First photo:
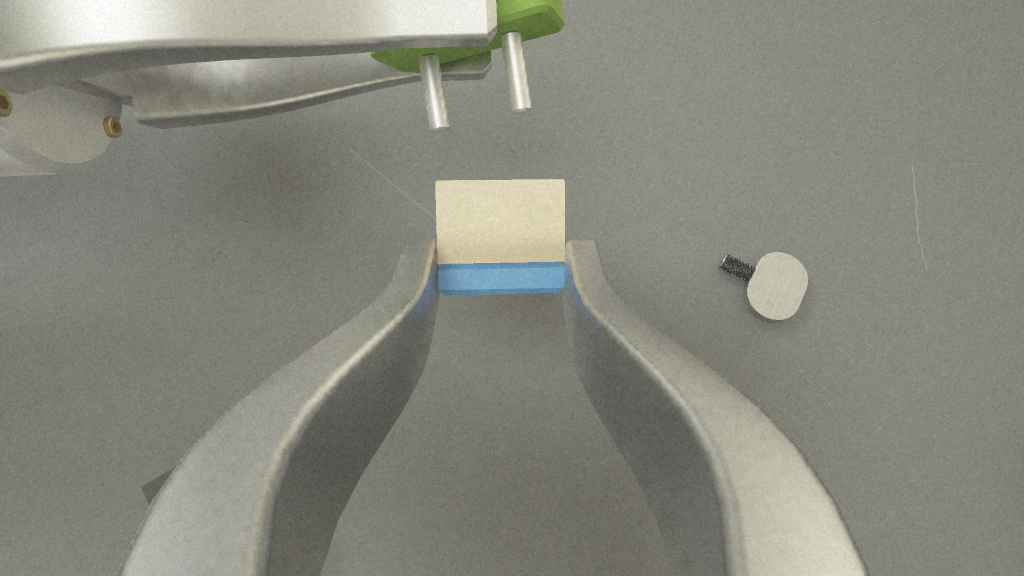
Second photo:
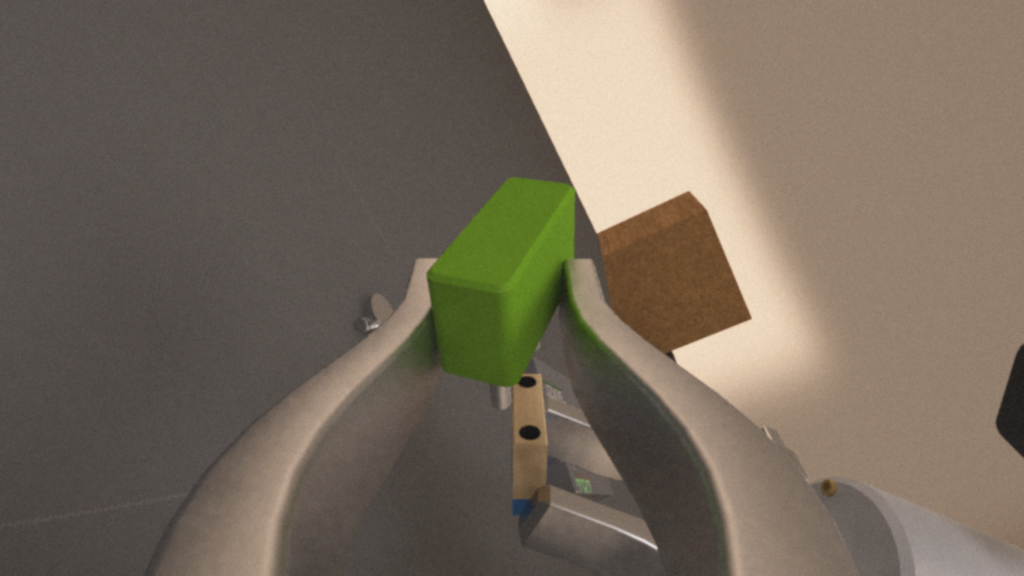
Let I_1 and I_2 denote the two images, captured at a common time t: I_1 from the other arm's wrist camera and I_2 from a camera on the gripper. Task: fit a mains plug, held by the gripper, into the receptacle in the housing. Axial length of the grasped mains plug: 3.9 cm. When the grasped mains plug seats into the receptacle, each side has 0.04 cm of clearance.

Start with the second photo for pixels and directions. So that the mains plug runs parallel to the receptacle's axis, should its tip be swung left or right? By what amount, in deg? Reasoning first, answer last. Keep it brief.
Tip at (516, 373)
30 mm back along its center line: (510, 264)
If it were straight, that would be at (518, 254)
The difference has a component of 7.7 px left
At about 4.97 px/mm, that's 7.7 / 4.97 = 1.5 mm
Its tail end leans asin(1.5 / 30) = 3° that way, so its tip points right
Answer: Left, 3 degrees

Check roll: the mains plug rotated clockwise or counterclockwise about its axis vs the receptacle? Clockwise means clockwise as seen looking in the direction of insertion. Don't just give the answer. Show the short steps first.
Across its tip, its midline runs from (508, 371) to (525, 375)
Matched to the receptacle, that would run from (507, 374) to (526, 373)
So it's rolled about 22° clockwise
Answer: Clockwise

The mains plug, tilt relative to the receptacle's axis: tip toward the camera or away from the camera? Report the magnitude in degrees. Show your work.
If it were straight, the mains plug would be seen about 53° from end-on
It's seen about 46° from end-on
Its tail end leans 53 - 46 = 7° toward the camera, so its tip points away from the camera
Answer: Away, 7 degrees

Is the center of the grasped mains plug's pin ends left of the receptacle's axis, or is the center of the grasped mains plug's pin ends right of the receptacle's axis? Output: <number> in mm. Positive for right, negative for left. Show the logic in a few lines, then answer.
Tip at (516, 373), receptacle at (528, 405)
Gap along the axis ≈ 12.4 mm
Pushed straight in, it lands at (516, 416)
Its miss has a component of 11.7 px left
Scale that way ≈ 4.14 px/mm
Offset = 11.7 / 4.14 = 2.8 mm
Answer: -2.8

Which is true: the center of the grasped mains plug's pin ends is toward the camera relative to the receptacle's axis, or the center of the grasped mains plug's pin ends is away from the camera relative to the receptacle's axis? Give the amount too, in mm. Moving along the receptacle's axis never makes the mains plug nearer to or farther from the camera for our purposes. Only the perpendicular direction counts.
Toward, 3.9 mm

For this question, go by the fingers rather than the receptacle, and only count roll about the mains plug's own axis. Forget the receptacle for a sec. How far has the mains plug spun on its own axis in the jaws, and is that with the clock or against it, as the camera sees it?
22 degrees with the clock

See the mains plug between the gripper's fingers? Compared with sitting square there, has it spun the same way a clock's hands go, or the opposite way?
It has spun the same way as a clock's hands, by 22°.
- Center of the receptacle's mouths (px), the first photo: (499, 180)
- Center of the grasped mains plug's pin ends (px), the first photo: (480, 122)
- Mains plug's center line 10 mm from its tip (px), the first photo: (472, 74)
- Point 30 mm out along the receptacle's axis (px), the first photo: (497, 31)
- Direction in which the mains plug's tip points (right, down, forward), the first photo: [0.15, 0.98, 0.09]
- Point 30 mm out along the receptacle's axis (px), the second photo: (531, 298)
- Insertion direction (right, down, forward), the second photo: [-0.01, 0.88, 0.47]
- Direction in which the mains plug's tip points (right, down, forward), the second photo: [0.05, 0.81, 0.59]
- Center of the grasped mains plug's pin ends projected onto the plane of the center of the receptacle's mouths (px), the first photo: (481, 181)

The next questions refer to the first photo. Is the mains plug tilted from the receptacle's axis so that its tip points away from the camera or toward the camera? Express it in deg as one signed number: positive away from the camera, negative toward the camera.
-3

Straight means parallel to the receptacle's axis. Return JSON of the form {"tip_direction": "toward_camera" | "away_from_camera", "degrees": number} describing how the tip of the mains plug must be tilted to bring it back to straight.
{"tip_direction": "away_from_camera", "degrees": 3}
